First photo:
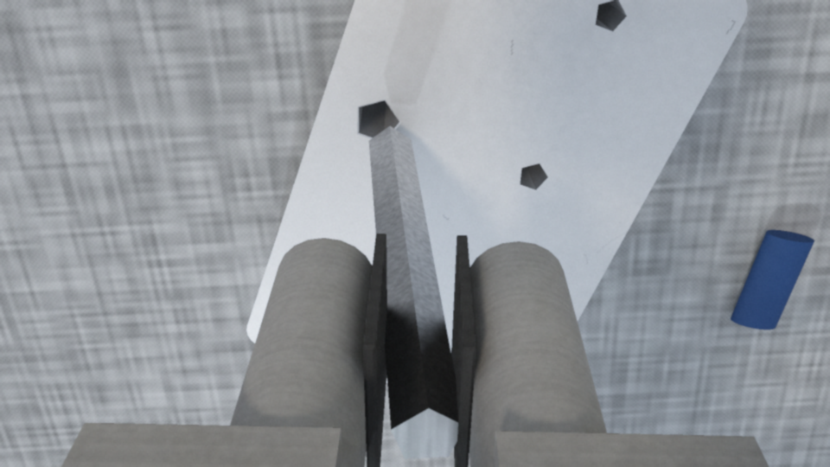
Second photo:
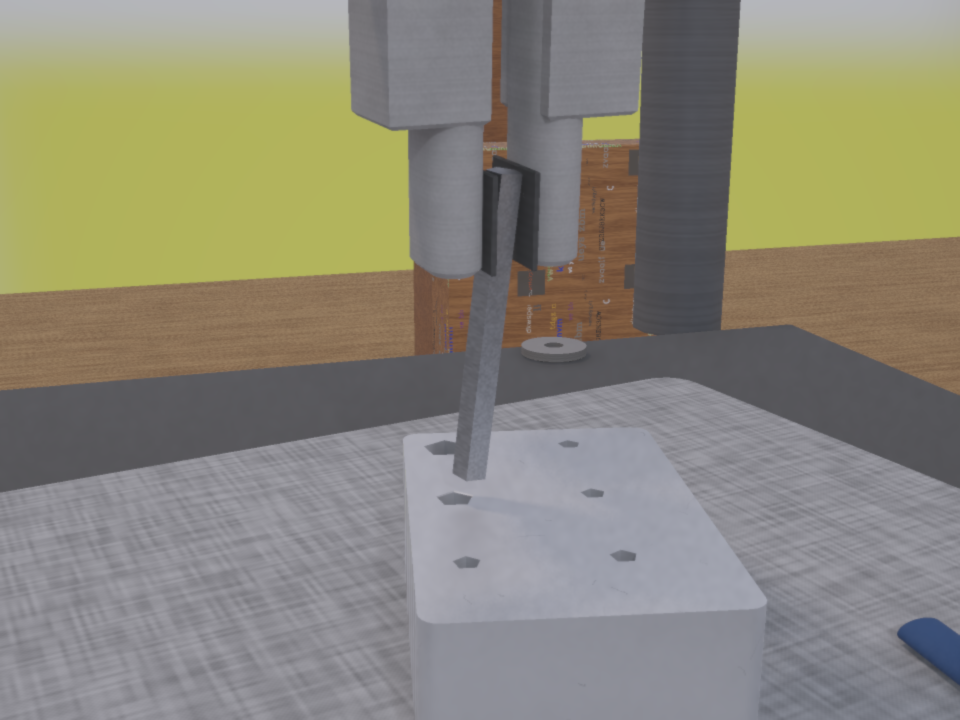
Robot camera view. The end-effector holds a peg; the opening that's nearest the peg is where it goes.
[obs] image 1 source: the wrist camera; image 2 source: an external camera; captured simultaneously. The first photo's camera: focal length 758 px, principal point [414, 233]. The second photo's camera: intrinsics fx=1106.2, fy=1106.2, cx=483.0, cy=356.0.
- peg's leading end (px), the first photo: [390, 146]
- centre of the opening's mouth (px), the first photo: [377, 121]
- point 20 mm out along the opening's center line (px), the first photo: [373, 155]
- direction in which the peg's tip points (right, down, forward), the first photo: [-0.08, -0.53, 0.84]
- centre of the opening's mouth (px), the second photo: [455, 498]
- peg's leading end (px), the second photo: [469, 474]
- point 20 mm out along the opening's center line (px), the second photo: [454, 423]
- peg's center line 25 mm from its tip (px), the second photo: [480, 380]
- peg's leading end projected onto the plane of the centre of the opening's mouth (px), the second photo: [469, 500]
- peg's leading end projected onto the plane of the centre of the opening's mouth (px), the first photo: [390, 134]
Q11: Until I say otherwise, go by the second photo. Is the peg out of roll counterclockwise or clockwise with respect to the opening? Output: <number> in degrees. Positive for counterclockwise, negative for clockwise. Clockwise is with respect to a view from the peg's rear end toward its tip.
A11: 20
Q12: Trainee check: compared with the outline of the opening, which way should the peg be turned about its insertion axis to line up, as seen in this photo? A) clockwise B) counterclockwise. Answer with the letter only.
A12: A
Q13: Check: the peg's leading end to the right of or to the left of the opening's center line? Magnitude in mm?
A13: 3.7 mm right
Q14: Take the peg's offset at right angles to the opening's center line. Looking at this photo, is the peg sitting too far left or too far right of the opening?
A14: It's sitting too far right.
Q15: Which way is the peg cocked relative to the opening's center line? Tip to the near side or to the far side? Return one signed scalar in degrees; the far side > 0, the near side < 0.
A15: 4
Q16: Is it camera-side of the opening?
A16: Yes.
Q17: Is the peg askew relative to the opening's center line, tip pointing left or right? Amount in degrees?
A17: 6° left
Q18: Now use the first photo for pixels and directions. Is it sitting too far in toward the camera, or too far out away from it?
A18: Too far out away from it
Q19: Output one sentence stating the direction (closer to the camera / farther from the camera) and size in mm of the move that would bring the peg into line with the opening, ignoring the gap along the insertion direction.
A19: Move it 2.7 mm closer to the camera.
